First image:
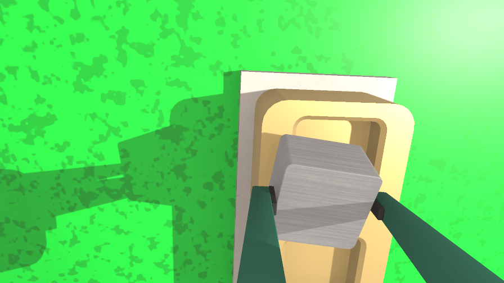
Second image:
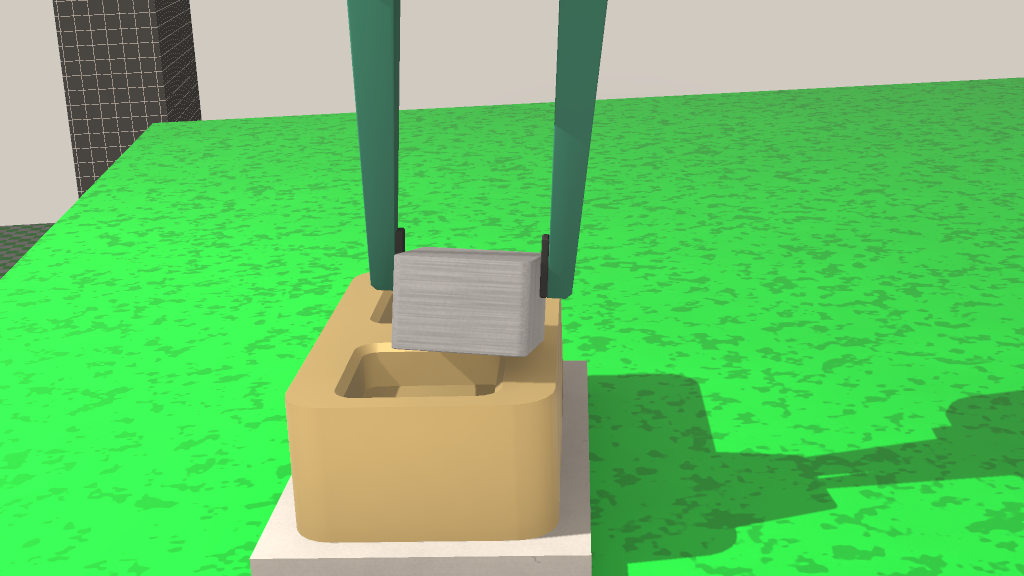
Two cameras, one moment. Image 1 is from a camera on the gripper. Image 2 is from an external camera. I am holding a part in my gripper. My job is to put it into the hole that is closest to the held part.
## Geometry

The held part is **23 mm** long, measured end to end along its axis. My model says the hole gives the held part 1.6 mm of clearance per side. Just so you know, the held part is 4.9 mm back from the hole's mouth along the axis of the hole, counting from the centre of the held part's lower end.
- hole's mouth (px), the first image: (336,162)
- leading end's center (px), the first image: (312,174)
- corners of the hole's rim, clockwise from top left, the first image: (298,120), (384,122), (370,201), (290,200)
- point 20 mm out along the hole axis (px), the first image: (353,181)
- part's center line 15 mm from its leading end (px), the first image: (318,196)
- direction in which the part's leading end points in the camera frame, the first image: [0.00, -0.46, 0.89]
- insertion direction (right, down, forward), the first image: [-0.08, -0.29, 0.95]
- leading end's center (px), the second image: (470,343)
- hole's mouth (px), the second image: (424,367)
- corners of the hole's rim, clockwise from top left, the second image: (363,345), (501,342), (492,392), (339,395)
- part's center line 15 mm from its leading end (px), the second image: (472,285)
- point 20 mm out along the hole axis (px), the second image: (420,292)
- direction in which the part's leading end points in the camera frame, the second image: [-0.04, 0.99, 0.10]
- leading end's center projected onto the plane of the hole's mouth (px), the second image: (471,361)
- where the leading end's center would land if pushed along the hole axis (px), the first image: (309,170)
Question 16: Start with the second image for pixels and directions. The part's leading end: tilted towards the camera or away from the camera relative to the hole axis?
towards
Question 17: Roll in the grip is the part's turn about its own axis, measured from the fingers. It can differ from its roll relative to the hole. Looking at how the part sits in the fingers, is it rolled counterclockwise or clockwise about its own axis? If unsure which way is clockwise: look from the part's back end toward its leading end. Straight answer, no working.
clockwise
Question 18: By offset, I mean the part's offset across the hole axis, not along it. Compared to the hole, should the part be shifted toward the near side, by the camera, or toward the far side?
Toward the near side, 2 mm.
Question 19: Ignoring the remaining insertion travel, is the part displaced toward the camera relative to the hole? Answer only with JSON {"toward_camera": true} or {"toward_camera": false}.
{"toward_camera": false}
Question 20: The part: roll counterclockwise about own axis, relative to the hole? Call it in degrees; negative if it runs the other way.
-6.6
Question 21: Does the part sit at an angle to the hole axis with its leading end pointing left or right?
left
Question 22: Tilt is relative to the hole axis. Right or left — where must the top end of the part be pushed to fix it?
It must be pushed to the left.
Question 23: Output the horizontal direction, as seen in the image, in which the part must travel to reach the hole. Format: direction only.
left
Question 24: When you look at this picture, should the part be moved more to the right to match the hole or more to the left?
left
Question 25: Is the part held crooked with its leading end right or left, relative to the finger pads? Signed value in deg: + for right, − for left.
0.1
